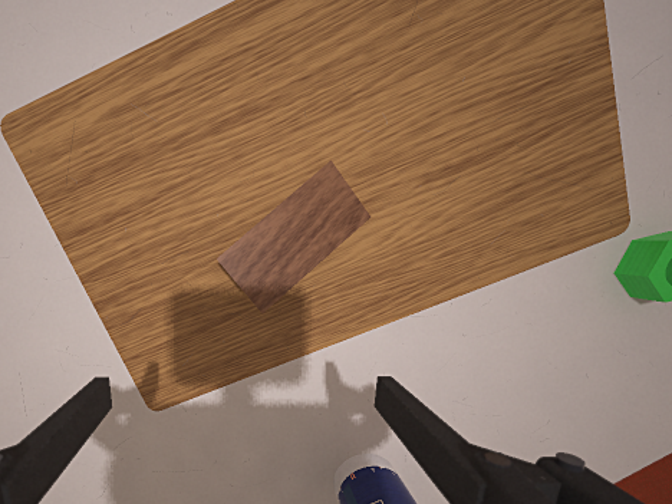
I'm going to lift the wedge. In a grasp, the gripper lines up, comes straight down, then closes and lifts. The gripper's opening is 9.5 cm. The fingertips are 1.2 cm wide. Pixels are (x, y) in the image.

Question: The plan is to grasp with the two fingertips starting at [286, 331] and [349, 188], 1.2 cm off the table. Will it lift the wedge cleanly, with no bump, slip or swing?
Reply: No.
